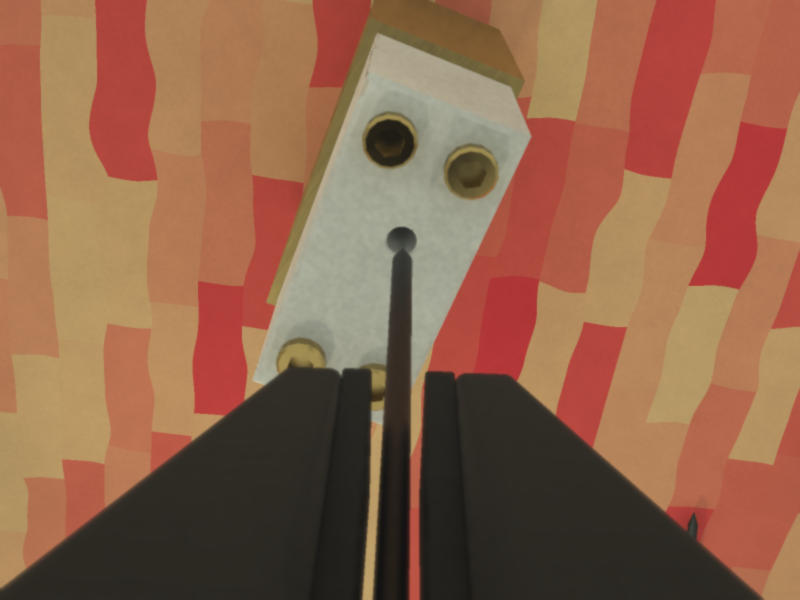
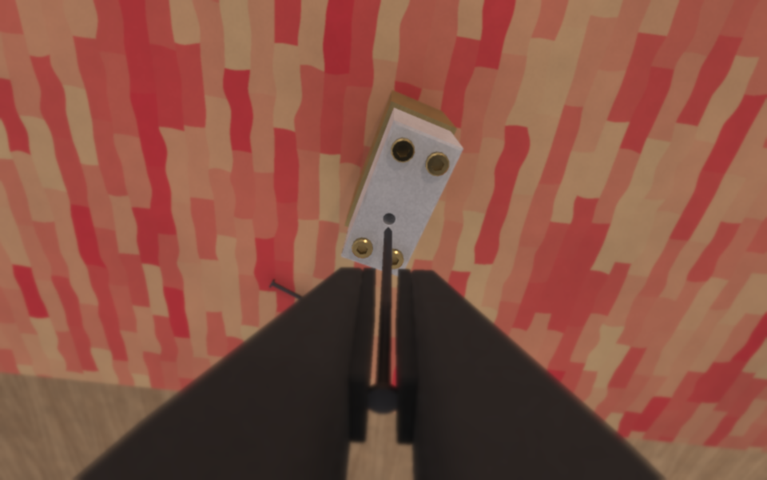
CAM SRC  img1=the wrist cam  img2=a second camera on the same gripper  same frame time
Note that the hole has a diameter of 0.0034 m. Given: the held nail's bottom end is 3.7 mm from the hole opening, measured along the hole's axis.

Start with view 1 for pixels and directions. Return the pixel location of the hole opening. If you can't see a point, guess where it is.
(401, 241)
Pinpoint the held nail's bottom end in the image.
(402, 249)
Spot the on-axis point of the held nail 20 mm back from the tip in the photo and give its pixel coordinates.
(399, 341)
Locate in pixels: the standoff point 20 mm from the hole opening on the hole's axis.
(398, 326)
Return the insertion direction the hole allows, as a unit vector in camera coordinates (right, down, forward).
[0.03, -0.44, 0.90]
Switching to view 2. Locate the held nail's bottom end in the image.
(388, 227)
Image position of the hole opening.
(389, 219)
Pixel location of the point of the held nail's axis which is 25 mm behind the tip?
(386, 279)
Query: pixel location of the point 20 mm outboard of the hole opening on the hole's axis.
(388, 255)
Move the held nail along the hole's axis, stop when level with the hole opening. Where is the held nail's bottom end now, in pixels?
(388, 221)
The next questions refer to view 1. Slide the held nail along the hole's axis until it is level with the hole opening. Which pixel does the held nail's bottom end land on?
(403, 236)
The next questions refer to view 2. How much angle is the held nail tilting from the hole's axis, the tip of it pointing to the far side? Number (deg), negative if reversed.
0
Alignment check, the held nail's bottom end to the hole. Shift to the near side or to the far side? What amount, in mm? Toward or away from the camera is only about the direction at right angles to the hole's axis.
Near side, 0.6 mm
